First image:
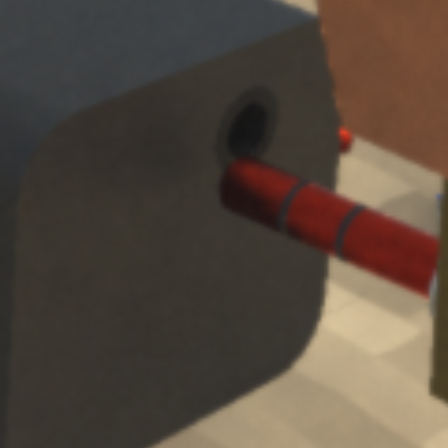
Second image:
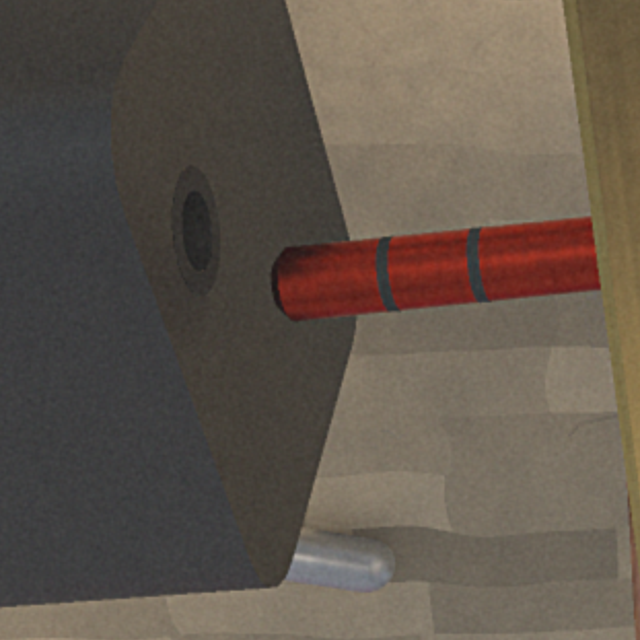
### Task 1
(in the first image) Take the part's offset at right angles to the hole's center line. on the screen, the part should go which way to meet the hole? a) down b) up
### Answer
b
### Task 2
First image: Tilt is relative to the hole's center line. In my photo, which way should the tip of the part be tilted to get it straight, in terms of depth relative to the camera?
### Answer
Away from the camera
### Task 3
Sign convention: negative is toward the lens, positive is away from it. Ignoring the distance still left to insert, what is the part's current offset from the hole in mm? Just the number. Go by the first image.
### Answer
-5
